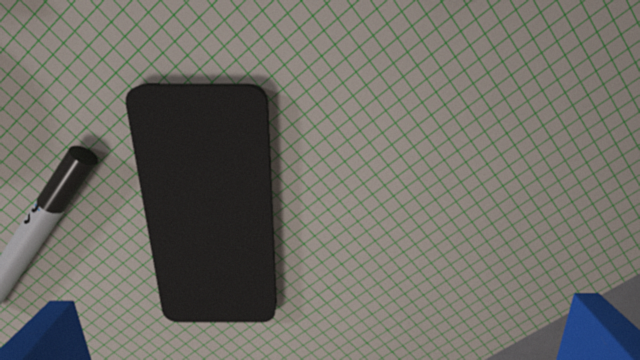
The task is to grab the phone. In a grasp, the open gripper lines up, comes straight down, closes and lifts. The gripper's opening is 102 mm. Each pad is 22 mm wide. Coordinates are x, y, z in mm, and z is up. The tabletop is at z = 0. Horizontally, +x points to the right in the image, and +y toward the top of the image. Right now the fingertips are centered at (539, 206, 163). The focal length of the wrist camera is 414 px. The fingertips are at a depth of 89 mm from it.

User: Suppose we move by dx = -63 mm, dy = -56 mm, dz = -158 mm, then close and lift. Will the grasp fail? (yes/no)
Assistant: no

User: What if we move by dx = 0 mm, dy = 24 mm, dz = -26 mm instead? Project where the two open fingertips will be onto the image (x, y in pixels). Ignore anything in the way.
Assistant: (119, 189) and (530, 183)

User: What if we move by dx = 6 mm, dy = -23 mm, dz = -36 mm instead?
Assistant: (180, 311) and (504, 307)
